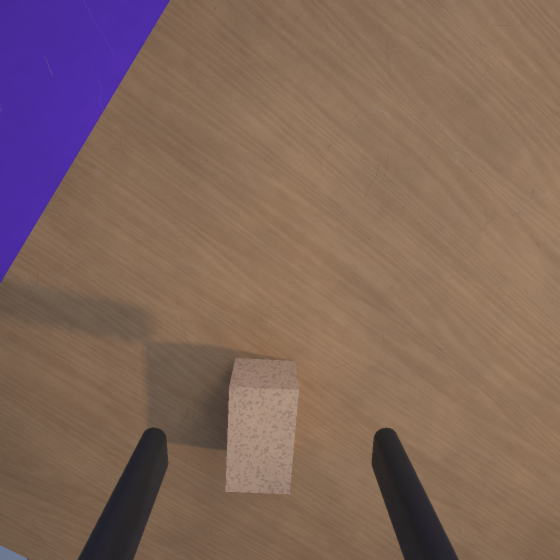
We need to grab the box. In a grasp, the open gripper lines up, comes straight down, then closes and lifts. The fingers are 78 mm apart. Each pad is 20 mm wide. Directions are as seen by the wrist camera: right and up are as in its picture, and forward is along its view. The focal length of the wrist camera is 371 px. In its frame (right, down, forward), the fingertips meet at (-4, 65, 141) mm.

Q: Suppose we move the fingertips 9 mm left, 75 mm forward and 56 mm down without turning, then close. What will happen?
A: The fingers miss it, and close on air.
